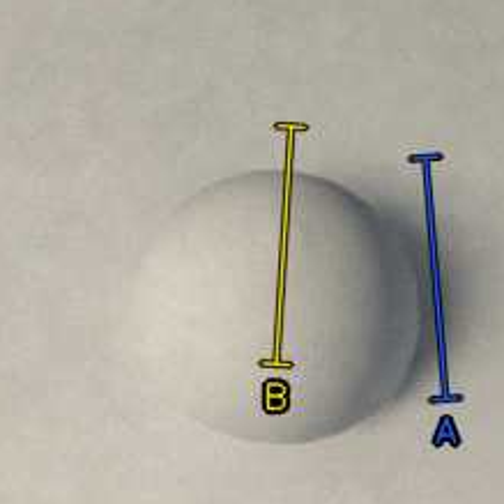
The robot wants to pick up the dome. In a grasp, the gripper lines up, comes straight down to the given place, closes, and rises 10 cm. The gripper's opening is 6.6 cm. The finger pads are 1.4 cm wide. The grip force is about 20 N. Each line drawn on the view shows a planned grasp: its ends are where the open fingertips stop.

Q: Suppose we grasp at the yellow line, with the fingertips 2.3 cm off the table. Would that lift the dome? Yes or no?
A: No
